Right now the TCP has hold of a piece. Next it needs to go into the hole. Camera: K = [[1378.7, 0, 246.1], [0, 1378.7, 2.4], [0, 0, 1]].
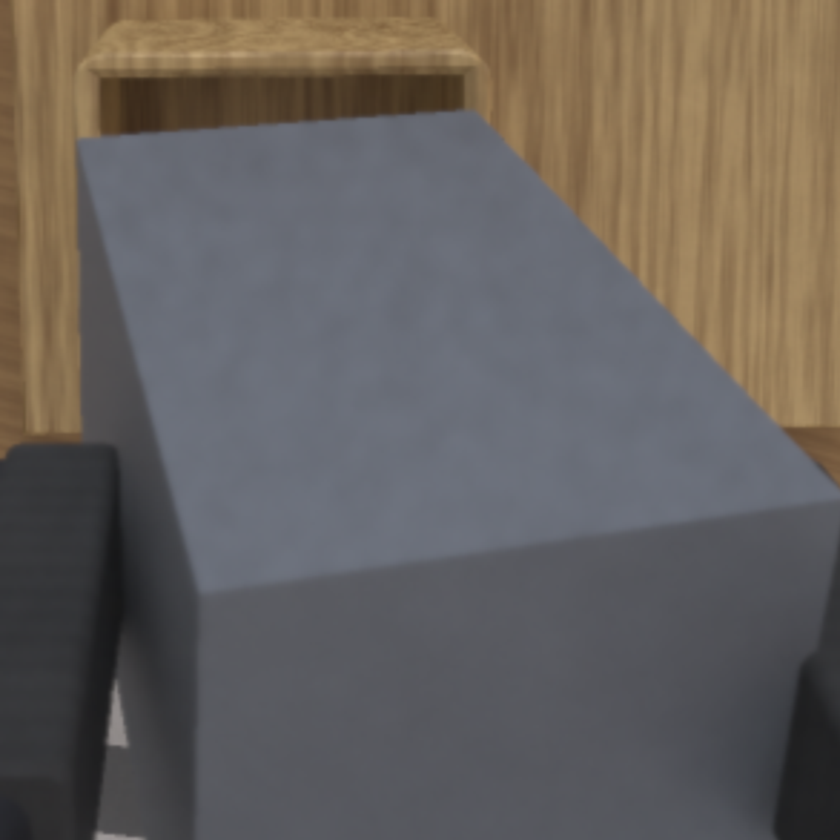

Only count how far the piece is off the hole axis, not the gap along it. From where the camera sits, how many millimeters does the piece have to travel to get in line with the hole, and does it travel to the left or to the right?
1.0 mm, to the right
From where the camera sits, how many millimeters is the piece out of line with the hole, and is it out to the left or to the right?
1.0 mm, to the left
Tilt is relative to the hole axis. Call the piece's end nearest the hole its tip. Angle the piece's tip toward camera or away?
away
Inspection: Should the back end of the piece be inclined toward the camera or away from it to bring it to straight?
The back end should be inclined 13° toward the camera.
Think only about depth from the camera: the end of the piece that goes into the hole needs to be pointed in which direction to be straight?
Away from the camera
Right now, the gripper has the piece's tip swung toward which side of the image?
Left
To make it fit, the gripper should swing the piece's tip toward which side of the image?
Right
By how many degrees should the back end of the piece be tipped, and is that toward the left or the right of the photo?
12°, toward the left.
